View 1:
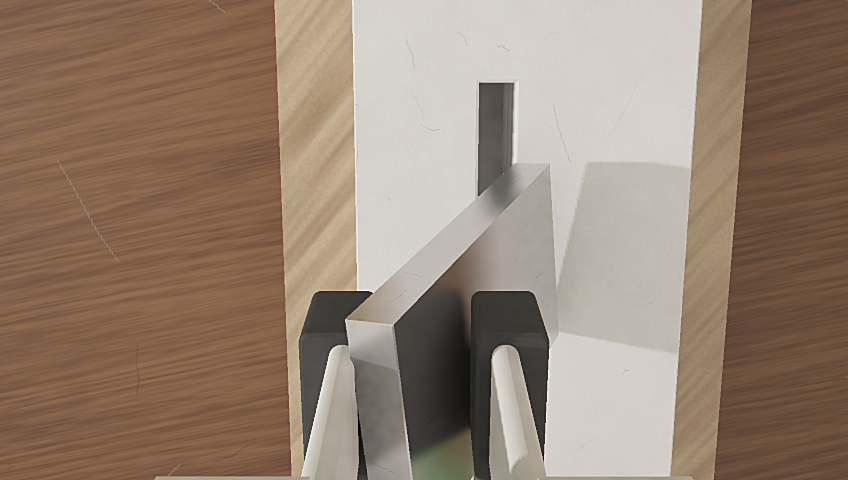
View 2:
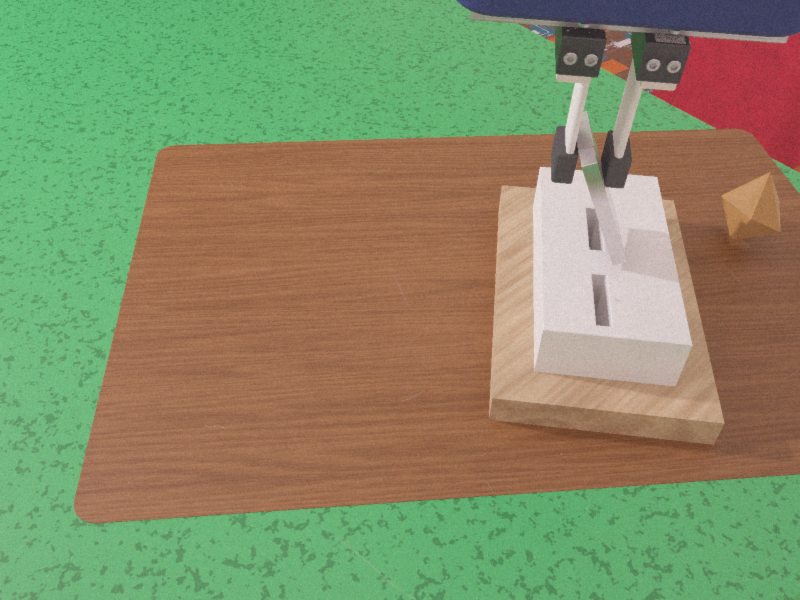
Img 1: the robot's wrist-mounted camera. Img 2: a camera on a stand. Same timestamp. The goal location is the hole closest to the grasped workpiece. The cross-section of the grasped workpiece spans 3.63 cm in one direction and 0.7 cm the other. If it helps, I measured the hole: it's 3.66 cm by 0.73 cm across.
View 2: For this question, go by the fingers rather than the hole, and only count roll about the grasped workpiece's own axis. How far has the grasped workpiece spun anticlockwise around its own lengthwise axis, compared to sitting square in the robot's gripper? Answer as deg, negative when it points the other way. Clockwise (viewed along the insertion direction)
6
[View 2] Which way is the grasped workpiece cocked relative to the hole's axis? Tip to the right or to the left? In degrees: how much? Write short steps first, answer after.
Tip at [614, 237]
50 mm back along its center line: [593, 169]
If it were straight, that would be at [637, 155]
The difference has a component of 38.5 px to the left
At about 2.18 px/mm, that's 38.5 / 2.18 = 17.7 mm
Its rear end leans asin(17.7 / 50) = 21° that way, so its tip points to the right
=> Right, 21°
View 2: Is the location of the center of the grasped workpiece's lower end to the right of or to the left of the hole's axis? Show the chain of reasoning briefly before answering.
Tip at [614, 237], hole at [594, 227]
Gap along the axis ≈ 5.7 mm
Pushed straight in, it lands at [612, 246]
Its miss has a component of 21.5 px to the right
Scale that way ≈ 1.95 px/mm
Offset = 21.5 / 1.95 = 11.0 mm
=> Right
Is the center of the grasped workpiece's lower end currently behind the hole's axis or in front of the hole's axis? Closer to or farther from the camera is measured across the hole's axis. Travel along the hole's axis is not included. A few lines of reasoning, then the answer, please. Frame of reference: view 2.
Tip at [614, 237], hole at [594, 227]
Gap along the axis ≈ 5.7 mm
Pushed straight in, it lands at [612, 246]
Its miss has a component of 14.1 px toward the viewer
Scale that way ≈ 1.15 px/mm
Offset = 14.1 / 1.15 = 12.3 mm
=> In front
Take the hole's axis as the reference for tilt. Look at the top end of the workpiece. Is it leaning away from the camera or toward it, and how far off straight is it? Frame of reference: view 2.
Toward the camera, 15 degrees
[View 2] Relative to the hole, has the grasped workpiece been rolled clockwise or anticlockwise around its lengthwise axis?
Anticlockwise
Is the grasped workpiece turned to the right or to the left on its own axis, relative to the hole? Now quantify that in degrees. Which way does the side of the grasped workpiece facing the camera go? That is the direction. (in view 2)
Right, 4°
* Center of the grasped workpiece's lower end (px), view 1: [537, 250]
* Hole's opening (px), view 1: [496, 174]
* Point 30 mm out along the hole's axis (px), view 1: [509, 202]
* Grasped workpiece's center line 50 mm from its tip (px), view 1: [442, 372]
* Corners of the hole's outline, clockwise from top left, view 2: [585, 206], [599, 208], [603, 250], [589, 248]
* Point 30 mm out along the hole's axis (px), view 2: [606, 181]
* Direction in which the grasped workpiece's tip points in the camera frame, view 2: [0.39, 0.59, 0.71]
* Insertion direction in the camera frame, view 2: [-0.02, 0.72, 0.69]
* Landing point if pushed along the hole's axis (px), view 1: [534, 244]
